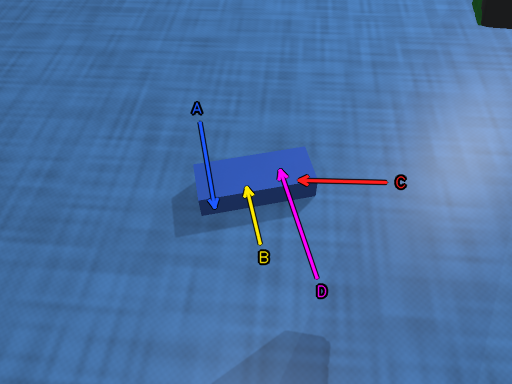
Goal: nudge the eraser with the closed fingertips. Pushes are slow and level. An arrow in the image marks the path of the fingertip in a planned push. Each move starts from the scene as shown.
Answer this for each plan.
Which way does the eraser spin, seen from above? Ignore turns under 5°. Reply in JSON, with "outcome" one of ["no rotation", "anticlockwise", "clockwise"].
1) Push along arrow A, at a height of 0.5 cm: {"outcome": "anticlockwise"}
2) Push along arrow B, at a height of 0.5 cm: {"outcome": "clockwise"}
